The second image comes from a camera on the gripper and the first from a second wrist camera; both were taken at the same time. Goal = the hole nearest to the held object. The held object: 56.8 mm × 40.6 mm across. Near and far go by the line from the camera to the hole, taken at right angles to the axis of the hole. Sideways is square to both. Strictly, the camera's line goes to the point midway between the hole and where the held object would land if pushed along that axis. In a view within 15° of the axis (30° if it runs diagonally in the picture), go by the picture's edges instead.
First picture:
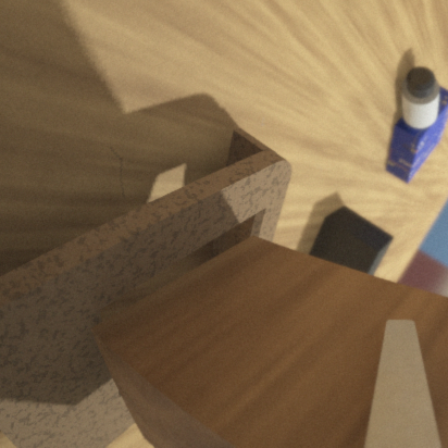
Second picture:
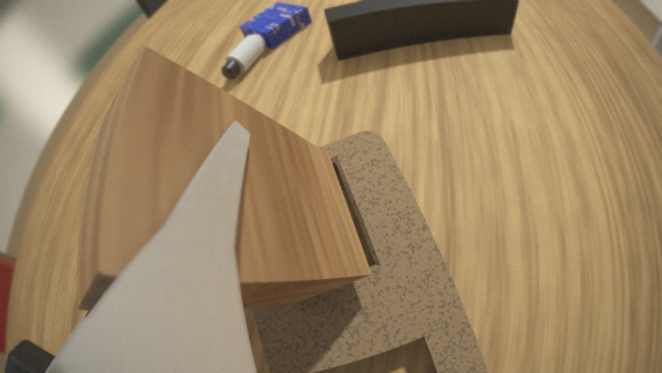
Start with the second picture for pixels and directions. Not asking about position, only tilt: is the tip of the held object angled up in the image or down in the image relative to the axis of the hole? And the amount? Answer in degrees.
up, 9°
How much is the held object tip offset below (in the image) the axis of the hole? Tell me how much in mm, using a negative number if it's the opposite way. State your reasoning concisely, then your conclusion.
Tip at (311, 229), hole at (312, 223)
Gap along the axis ≈ 9.0 mm
Pushed straight in, it lands at (316, 234)
Its miss has a component of 11.7 px down in the image
Scale that way ≈ 1.99 px/mm
Offset = 11.7 / 1.99 = 5.9 mm
=> 5.9
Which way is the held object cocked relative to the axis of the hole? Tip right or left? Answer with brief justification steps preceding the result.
Tip at (311, 229)
50 mm back along its center line: (216, 208)
If it were straight, that would be at (264, 175)
The difference has a component of 51.4 px left
At about 2.9 px/mm, that's 51.4 / 2.9 = 17.7 mm
Its back end leans asin(17.7 / 50) = 21° that way, so its tip points right
=> right
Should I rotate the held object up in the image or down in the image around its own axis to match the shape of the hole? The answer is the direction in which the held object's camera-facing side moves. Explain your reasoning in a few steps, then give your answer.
Across its tip, its midline runs from (296, 176) to (329, 289)
Matched to the hole, that would run from (295, 177) to (331, 288)
So it's rolled about 2° down in the image
=> up
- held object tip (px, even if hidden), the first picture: (194, 335)
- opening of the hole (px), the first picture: (188, 304)
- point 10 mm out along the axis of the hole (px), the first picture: (212, 326)
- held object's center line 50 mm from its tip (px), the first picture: (346, 416)
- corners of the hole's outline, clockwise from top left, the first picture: (104, 312), (260, 214), (241, 298), (122, 391)
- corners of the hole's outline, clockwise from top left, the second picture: (262, 189), (334, 160), (375, 264), (287, 294)
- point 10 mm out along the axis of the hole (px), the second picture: (306, 216)
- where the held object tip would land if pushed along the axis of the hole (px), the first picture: (173, 315)
